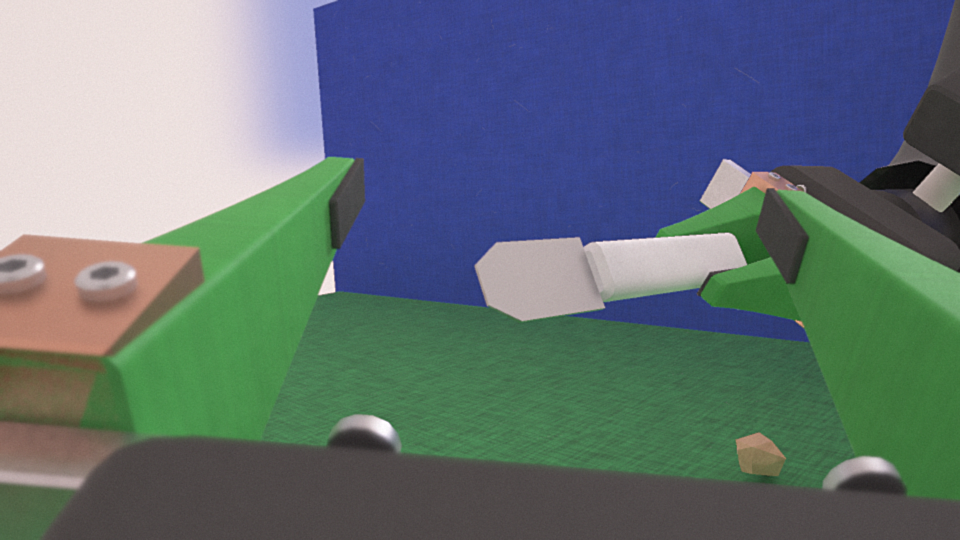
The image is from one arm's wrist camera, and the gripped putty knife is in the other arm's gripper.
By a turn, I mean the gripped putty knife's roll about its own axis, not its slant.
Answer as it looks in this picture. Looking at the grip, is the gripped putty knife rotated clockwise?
Yes

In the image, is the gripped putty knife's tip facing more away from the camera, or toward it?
Toward

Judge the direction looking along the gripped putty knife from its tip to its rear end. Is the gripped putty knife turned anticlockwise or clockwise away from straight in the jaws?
Clockwise

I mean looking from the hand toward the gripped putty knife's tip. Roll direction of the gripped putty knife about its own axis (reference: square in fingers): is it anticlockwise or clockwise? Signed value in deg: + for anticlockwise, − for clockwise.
30
